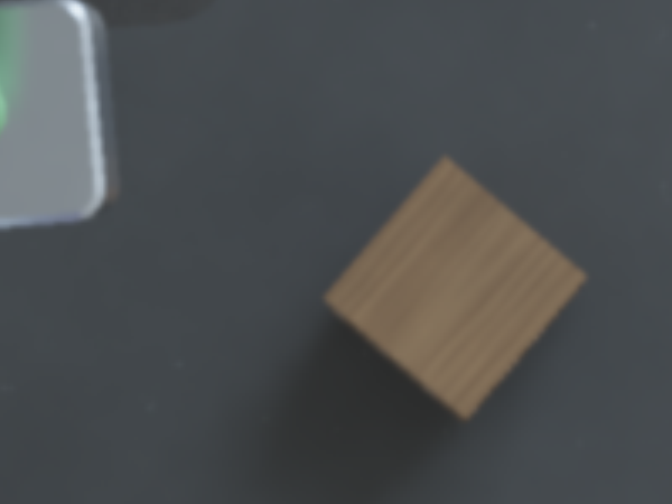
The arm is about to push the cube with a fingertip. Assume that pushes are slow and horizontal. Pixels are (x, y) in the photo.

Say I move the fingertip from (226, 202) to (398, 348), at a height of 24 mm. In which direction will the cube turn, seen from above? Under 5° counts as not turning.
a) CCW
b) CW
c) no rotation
a
